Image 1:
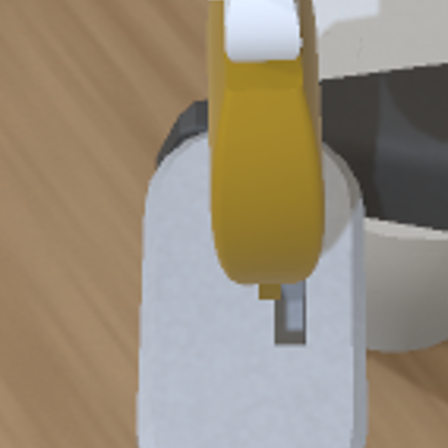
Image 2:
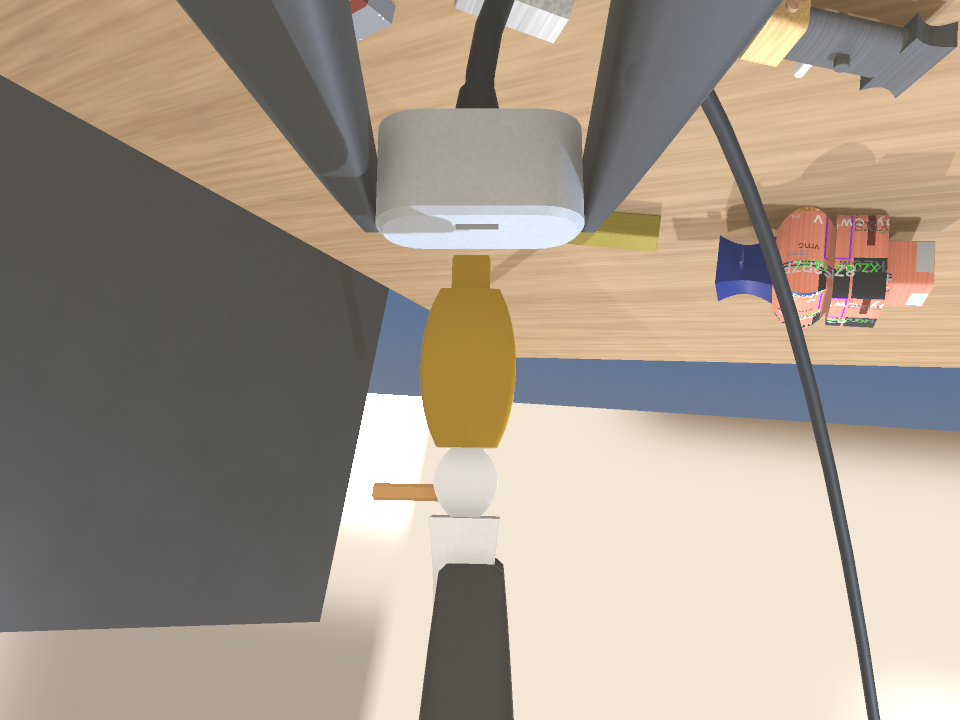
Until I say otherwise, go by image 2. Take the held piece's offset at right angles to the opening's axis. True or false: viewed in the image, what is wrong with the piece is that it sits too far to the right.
False
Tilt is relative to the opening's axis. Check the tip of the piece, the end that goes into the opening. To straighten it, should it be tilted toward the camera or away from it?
Away from it
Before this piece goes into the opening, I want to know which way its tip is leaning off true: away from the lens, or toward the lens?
Toward the lens
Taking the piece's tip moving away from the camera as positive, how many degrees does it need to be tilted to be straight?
2°
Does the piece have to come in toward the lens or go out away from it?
in
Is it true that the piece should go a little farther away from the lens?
No
